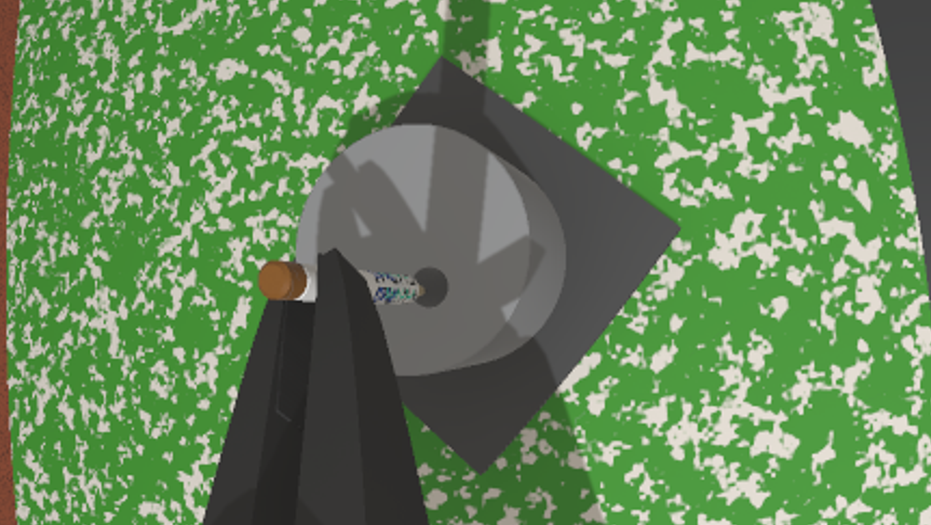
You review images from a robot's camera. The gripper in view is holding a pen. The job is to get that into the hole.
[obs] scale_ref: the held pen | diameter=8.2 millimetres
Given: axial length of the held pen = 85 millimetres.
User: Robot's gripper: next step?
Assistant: It's lined up and straight, so push it straight in.

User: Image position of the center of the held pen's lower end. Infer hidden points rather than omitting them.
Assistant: (425, 291)

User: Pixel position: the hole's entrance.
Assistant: (429, 287)

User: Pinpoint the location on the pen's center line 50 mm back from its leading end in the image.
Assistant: (350, 285)

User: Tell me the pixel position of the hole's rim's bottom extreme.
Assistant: (427, 307)

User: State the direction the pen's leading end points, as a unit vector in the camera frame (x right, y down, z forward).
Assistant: [0.46, 0.19, 0.86]

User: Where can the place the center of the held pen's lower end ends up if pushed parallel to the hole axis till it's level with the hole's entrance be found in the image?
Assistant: (429, 291)

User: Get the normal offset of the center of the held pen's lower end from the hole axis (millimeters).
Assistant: 1.3 mm
